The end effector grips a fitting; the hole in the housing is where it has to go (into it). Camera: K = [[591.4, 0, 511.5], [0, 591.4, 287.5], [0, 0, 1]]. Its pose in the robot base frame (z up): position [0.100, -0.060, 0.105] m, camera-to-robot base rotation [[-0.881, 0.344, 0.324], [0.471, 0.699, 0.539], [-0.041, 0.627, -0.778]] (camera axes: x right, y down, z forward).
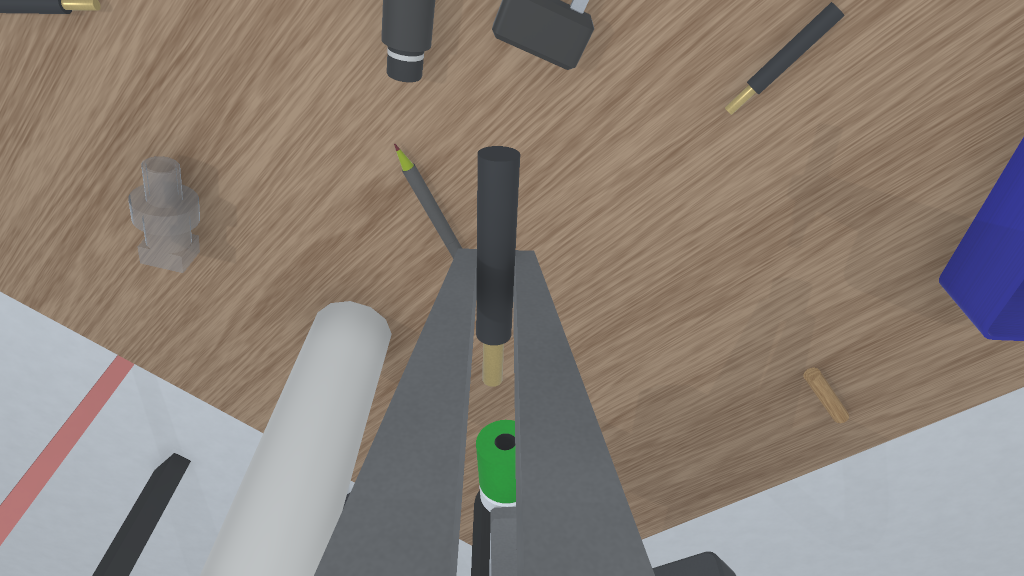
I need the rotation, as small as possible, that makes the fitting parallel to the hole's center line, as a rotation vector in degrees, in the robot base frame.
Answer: [0, 0, 4]

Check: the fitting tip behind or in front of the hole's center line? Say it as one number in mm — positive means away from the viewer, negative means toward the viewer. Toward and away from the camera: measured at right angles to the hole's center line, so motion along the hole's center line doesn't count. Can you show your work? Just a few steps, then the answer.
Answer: Leading end at [492, 380], hole at [505, 441]
Gap along the axis ≈ 21.8 mm
Pushed straight in, it lands at [495, 437]
Its miss has a component of 4.8 px away from the viewer
Scale that way ≈ 2.72 px/mm
Offset = 4.8 / 2.72 = 1.8 mm
Answer: 1.8

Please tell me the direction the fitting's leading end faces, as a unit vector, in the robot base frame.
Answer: [0.50, 0.86, 0.09]

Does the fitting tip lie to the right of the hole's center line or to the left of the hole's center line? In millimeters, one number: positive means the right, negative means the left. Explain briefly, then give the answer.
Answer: Leading end at [492, 380], hole at [505, 441]
Gap along the axis ≈ 21.8 mm
Pushed straight in, it lands at [495, 437]
Its miss has a component of 9.4 px to the left
Scale that way ≈ 3.55 px/mm
Offset = 9.4 / 3.55 = 2.6 mm
Answer: -2.6
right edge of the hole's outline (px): [516, 441]
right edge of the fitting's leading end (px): [502, 379]
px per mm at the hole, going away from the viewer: 2.7
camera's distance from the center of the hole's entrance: 17.2 cm
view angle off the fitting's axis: 47 degrees
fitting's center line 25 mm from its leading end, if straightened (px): [487, 302]
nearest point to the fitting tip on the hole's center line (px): [502, 384]
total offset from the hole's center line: 3.2 mm
